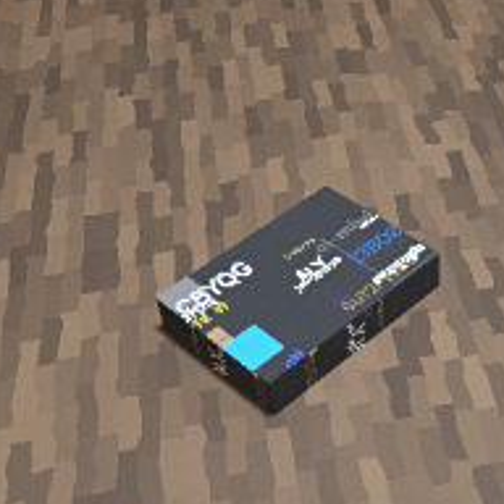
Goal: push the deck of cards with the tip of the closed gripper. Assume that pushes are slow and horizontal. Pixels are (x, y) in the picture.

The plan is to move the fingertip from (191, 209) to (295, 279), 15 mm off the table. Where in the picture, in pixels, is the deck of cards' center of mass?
(302, 291)

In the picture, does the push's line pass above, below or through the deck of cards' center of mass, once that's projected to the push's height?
Through it

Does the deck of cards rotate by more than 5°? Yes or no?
No
